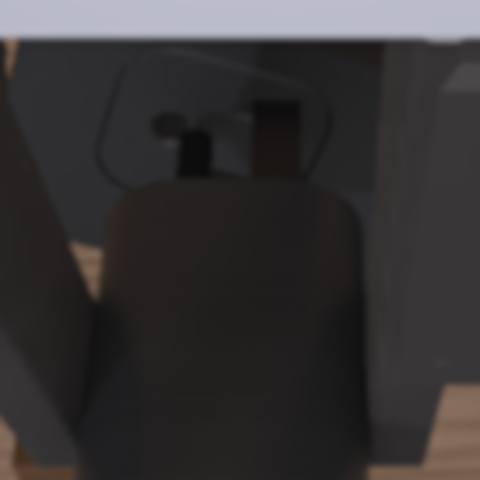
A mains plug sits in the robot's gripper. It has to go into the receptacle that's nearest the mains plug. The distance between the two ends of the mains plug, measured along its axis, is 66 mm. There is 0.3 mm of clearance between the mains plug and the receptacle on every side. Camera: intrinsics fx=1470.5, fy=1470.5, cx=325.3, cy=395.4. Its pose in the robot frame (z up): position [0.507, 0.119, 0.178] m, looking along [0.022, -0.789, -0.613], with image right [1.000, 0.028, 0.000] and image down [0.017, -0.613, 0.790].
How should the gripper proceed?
Roll the mains plug 20 deg clockwise, as seen from its tail end. Shift the mains plug 4 mm left and 3 mm farther from the camera. Then slide it straight in.

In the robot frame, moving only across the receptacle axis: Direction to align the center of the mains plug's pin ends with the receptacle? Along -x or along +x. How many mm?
4 mm -x

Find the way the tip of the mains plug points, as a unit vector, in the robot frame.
[0.00, 0.00, -1.00]

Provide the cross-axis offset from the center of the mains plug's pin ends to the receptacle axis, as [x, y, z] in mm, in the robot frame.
[-3.9, -2.6, 0.0]

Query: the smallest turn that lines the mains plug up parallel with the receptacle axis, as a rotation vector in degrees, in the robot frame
[0, 0, 0]
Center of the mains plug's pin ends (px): [240, 138]
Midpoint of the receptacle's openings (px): [212, 139]
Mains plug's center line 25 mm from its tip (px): [233, 276]
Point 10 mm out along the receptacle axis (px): [209, 191]
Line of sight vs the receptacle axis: 42 deg
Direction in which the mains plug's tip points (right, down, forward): [0.00, -0.79, 0.61]
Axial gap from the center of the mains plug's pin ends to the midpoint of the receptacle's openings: 2 mm
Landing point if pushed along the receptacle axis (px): [241, 126]
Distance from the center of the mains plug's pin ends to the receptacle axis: 5 mm
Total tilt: 0 deg
